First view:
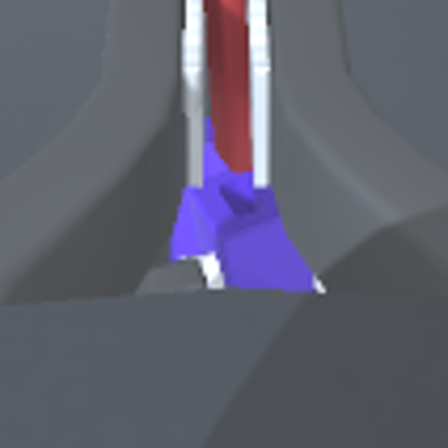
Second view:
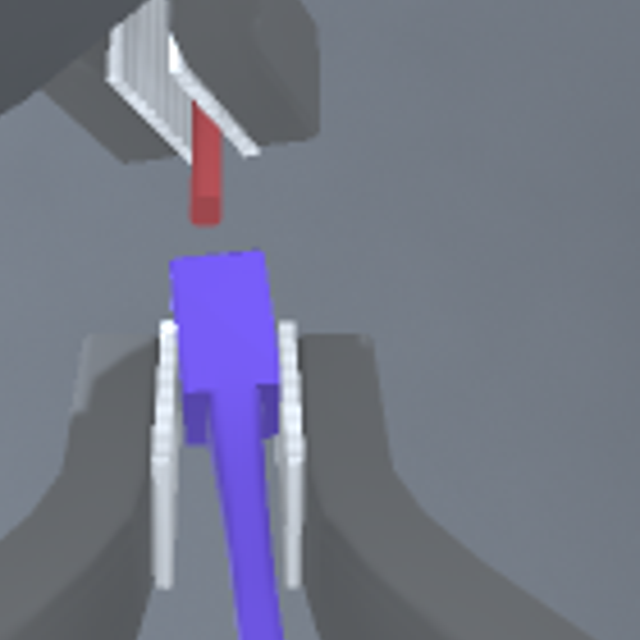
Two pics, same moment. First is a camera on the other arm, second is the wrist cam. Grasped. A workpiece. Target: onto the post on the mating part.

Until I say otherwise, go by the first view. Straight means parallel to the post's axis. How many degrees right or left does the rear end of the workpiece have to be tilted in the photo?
7° left.

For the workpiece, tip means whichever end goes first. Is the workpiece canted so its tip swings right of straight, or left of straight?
Left

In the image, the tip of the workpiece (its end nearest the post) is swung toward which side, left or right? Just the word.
left

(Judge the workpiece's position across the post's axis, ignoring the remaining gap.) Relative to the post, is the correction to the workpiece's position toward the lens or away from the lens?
Toward the lens
